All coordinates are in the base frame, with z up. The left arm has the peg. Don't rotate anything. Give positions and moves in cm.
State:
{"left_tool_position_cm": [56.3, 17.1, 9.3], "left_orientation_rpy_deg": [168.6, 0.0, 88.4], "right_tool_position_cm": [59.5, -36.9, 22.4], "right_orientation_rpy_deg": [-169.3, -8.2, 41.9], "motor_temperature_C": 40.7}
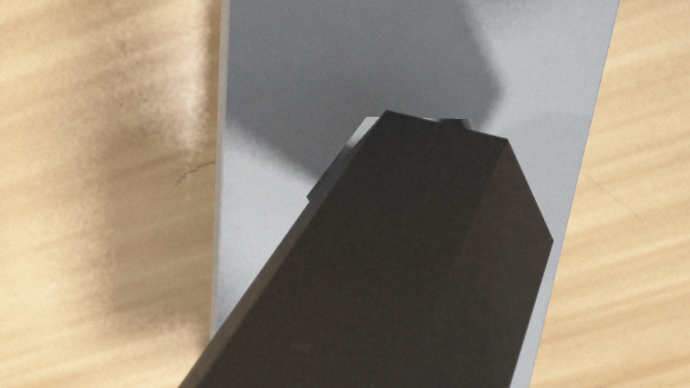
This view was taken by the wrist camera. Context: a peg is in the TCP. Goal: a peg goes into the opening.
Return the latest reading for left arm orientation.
[168.6, 0.0, 88.4]
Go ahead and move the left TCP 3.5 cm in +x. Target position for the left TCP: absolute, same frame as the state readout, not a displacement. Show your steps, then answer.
Now at [56.3, 17.1, 9.3]
Move by [3.5, 0.0, 0.0]
x: 56.3 + 3.5 = 59.8
y: 17.1 + 0.0 = 17.1
z: 9.3 + 0.0 = 9.3
Final answer: [59.8, 17.1, 9.3]
